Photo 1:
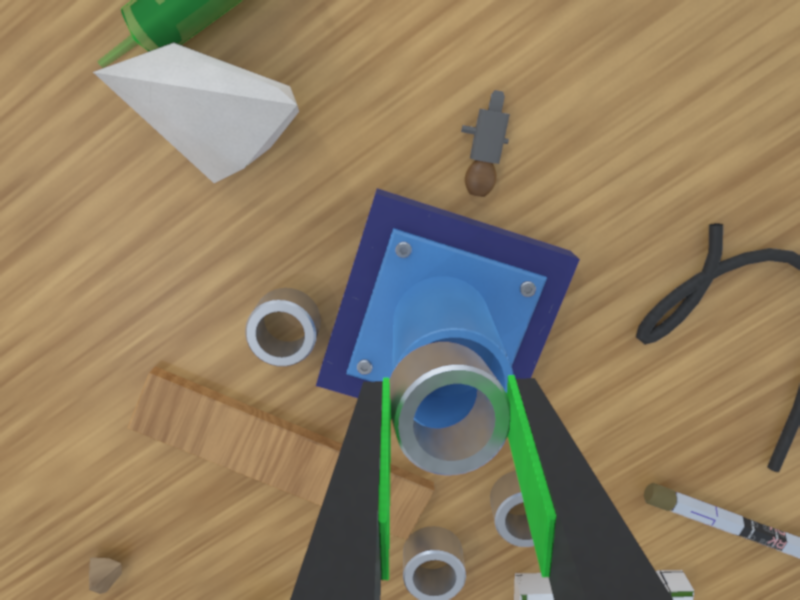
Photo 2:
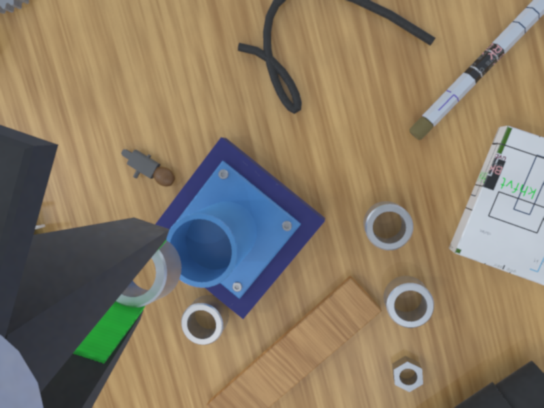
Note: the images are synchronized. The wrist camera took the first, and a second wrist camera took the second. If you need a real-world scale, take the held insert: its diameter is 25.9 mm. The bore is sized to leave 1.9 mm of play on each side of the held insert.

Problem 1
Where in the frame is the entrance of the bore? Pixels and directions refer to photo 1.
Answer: x=453, y=386
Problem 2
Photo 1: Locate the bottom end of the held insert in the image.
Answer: x=440, y=393
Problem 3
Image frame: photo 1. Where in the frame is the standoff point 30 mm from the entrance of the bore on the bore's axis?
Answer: x=462, y=438
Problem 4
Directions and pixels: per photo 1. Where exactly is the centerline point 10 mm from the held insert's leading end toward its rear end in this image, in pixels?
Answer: x=448, y=410
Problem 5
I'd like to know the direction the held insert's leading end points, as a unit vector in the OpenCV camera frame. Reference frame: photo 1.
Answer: [-0.13, -0.25, 0.96]
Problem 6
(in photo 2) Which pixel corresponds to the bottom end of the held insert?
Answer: x=150, y=267
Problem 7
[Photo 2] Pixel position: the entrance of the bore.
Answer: x=200, y=250
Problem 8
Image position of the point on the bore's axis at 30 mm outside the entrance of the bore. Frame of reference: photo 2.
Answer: x=178, y=266
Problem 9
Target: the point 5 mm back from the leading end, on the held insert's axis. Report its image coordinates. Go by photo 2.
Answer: x=145, y=268
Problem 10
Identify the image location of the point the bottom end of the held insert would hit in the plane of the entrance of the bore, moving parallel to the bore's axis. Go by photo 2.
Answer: x=174, y=252
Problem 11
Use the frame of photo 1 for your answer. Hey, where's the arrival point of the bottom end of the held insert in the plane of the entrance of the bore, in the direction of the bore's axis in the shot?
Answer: x=434, y=349
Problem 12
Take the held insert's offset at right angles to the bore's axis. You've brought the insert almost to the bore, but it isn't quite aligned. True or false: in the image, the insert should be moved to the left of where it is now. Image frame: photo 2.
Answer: False
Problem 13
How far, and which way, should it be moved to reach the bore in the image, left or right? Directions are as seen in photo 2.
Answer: 12 mm right
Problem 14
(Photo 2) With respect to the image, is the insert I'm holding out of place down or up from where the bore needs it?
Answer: down
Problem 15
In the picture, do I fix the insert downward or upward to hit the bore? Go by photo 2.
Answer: Fix it upward in the picture.
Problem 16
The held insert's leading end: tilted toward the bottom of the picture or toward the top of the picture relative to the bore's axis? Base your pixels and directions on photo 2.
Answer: Down
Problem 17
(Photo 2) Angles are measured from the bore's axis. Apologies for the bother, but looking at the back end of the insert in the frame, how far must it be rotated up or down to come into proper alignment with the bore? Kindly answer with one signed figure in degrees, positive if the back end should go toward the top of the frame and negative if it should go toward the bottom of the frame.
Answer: -8°
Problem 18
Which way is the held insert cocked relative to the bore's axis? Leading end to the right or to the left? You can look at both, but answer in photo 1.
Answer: Left
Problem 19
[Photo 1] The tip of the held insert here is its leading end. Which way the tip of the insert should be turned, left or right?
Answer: It should be turned to the right.
